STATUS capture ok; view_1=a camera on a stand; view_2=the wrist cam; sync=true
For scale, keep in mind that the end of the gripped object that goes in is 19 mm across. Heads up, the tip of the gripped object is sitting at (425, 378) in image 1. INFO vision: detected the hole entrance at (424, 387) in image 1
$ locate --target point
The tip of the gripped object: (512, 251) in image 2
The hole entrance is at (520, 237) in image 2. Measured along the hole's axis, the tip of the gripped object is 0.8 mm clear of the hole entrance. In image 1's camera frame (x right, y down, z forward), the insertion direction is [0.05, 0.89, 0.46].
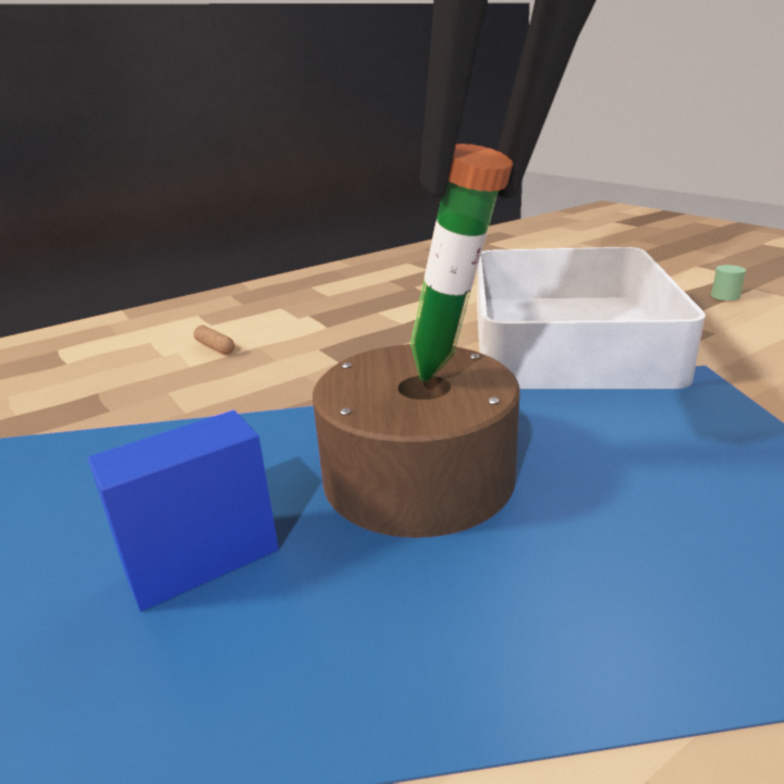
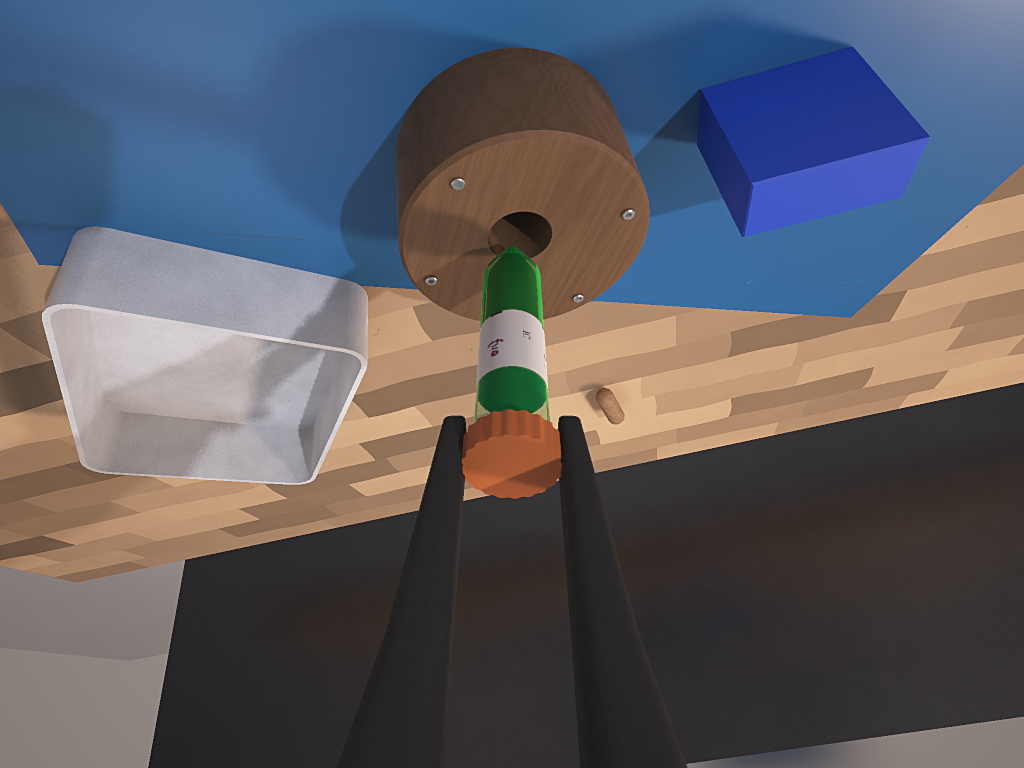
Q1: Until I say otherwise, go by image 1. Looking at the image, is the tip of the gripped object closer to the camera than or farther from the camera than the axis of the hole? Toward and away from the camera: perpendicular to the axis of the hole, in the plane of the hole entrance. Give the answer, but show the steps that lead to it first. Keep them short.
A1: Image 1: tip at (425, 378), hole at (424, 387)
Image 2: tip at (512, 251), hole at (520, 237)
Let g be the gap along the axis, d the offset away from image 1's camera, and s the offset to the right in image 1
s ≈ 0.5 mm
In image 1 it looks 3.7 mm out along the axis: 0.89 g + 0.46 d = 3.7
In image 2 it looks -3.8 mm across the axis (right is positive): -0.52 d - 0.85 s = -3.8
Solving: g = 0.8 mm, d = 6.5 mm
Answer: farther

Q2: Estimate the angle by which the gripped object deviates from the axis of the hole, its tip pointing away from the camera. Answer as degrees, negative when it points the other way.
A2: 11

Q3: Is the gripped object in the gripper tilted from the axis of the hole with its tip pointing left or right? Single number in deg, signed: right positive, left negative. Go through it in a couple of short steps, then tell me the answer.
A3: Tip at (425, 378)
50 mm back along its center line: (449, 278)
If it were straight, that would be at (421, 267)
The difference has a component of 26.8 px right
At about 2.54 px/mm, that's 26.8 / 2.54 = 10.6 mm
Its rear end leans asin(10.6 / 50) = 12° that way, so its tip points left
Answer: -12
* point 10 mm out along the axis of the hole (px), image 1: (423, 366)
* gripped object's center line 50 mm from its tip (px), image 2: (512, 339)
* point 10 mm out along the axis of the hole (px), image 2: (523, 258)
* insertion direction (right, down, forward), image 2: [-0.13, -0.84, 0.53]
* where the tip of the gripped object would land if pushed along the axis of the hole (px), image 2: (511, 250)
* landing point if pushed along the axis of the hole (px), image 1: (425, 380)

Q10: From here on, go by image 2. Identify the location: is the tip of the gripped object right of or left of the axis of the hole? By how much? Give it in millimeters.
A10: left, 3.7 mm
